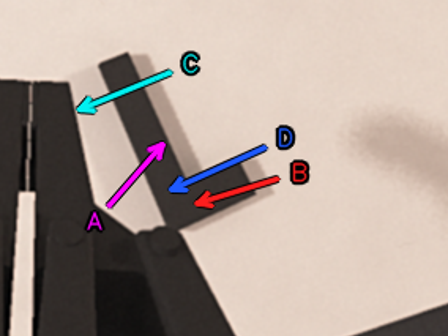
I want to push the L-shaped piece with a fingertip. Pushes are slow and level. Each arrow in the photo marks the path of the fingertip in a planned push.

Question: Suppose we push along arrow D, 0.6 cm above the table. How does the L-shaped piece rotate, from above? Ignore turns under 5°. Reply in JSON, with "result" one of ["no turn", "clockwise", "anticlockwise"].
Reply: {"result": "clockwise"}
